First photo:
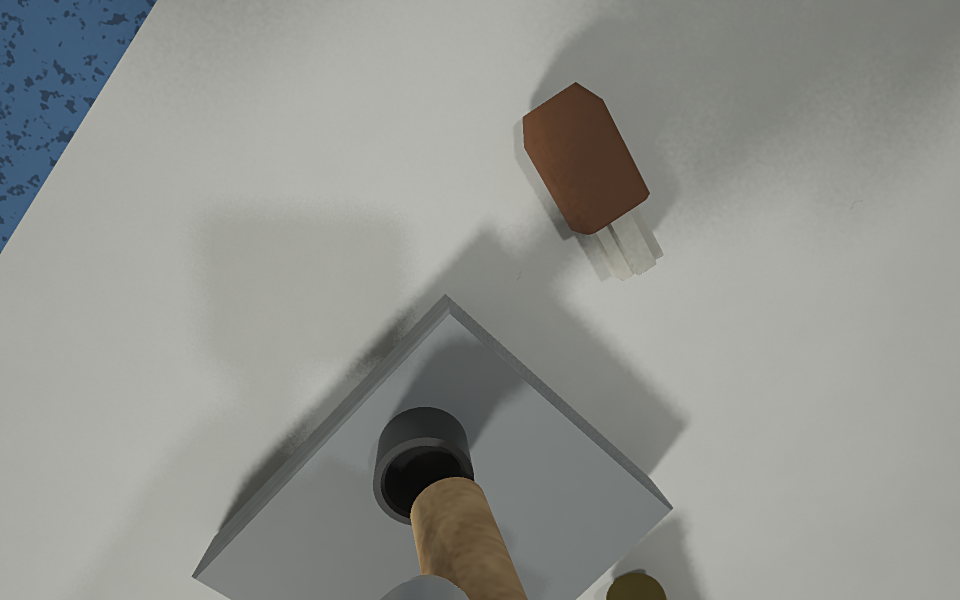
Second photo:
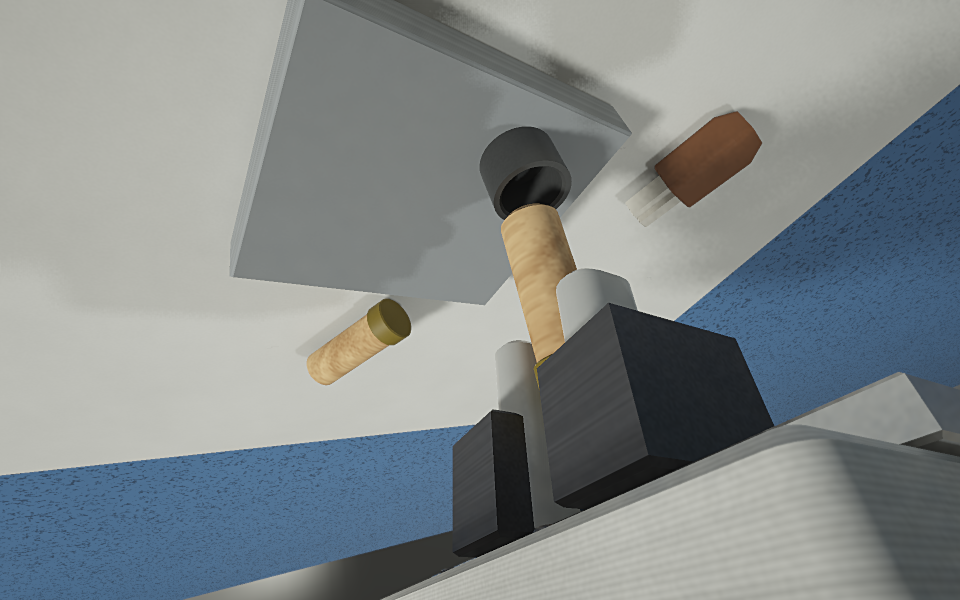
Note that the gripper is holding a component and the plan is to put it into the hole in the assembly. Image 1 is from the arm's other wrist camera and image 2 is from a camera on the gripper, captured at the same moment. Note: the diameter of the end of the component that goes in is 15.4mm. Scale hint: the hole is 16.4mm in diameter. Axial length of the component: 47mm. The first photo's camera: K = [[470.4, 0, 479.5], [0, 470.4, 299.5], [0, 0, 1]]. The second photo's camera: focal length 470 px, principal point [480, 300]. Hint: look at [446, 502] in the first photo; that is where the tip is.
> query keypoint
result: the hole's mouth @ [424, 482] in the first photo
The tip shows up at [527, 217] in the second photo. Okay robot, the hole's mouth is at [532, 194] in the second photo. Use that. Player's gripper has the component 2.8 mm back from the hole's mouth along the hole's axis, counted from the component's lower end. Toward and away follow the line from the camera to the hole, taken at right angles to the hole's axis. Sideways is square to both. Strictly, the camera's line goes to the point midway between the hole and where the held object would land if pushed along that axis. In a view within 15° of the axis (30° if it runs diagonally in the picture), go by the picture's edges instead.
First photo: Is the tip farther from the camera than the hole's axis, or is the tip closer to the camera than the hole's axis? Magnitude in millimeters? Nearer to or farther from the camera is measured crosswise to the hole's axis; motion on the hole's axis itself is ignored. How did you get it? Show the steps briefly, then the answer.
The first photo: tip at [446, 502], hole at [424, 482]
The second photo: tip at [527, 217], hole at [532, 194]
Let g be the gap along the axis, d the offset away from the first photo's camera, and s the offset to the right in the first photo
s ≈ 4.4 mm
In the first photo it looks 4.1 mm out along the axis: 0.57 g + 0.82 d - 0.03 s = 4.1
In the second photo it looks 4.7 mm out along the axis: 0.74 g - 0.1 d + 0.66 s = 4.7
Solving: g = 2.9 mm, d = 3.2 mm
Answer: 3.2 mm farther

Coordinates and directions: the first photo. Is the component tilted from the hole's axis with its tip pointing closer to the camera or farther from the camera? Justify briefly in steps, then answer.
Tip at [446, 502]
20 mm back along its center line: [472, 587]
If it were straight, that would be at [454, 582]
The difference has a component of 9.4 px farther from the camera
At about 4.96 px/mm, that's 9.4 / 4.96 = 1.9 mm
Its back end leans asin(1.9 / 20) = 5° that way, so its tip points closer to the camera
Answer: Closer

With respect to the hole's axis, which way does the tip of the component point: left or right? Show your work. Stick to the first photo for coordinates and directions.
Tip at [446, 502]
20 mm back along its center line: [472, 587]
If it were straight, that would be at [454, 582]
The difference has a component of 17.7 px right
At about 6.07 px/mm, that's 17.7 / 6.07 = 2.9 mm
Its back end leans asin(2.9 / 20) = 8° that way, so its tip points left
Answer: Left

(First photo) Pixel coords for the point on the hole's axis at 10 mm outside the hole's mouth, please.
[425, 515]

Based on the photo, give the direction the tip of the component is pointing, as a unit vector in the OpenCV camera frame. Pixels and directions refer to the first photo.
[-0.28, -0.32, 0.91]

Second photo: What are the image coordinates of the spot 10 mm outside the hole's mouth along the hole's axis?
[546, 221]

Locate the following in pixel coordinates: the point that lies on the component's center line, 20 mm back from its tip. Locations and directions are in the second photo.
[548, 284]

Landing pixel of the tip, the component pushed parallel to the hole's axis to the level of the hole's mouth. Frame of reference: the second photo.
[524, 209]

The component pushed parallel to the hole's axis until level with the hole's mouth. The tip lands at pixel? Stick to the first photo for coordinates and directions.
[445, 493]

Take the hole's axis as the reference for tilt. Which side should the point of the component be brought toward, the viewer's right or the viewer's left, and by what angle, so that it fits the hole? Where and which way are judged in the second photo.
The viewer's left, 6°

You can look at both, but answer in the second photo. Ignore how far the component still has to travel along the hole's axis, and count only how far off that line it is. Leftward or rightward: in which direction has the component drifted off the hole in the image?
Leftward

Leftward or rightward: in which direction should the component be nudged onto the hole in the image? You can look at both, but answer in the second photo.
Rightward
